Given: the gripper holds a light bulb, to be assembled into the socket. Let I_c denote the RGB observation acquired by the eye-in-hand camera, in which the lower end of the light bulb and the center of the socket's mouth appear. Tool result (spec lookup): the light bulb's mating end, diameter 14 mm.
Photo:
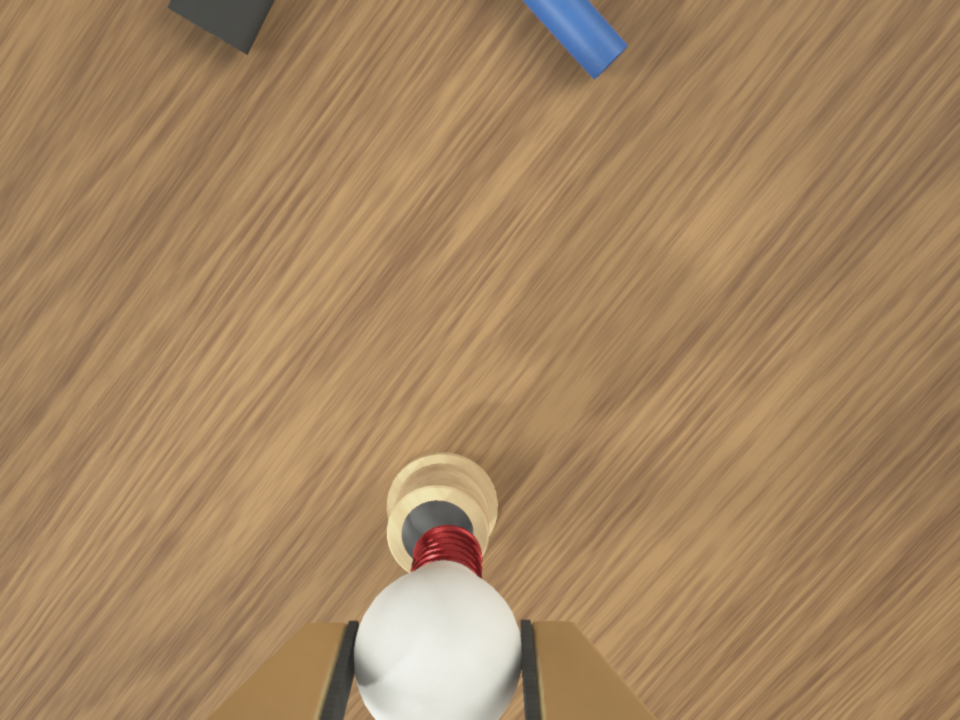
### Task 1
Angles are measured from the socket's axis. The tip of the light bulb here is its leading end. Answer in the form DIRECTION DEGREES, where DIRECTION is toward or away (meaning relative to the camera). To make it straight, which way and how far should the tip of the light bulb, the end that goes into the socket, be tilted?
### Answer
away 6
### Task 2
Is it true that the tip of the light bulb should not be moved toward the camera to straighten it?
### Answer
Yes
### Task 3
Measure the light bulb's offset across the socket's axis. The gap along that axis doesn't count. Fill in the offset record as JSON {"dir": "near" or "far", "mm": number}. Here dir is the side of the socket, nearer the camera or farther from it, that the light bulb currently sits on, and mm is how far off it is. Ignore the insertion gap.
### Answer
{"dir": "far", "mm": 1.5}
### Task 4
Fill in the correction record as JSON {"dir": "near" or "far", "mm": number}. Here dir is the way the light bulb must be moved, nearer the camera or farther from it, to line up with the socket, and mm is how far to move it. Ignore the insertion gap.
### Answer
{"dir": "near", "mm": 1.5}
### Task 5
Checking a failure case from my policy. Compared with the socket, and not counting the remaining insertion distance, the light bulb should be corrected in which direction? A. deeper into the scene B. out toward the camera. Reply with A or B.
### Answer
B
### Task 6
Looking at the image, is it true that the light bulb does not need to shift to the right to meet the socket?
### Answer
Yes
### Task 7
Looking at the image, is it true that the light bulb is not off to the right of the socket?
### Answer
No
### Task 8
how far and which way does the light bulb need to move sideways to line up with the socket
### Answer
2.7 mm left
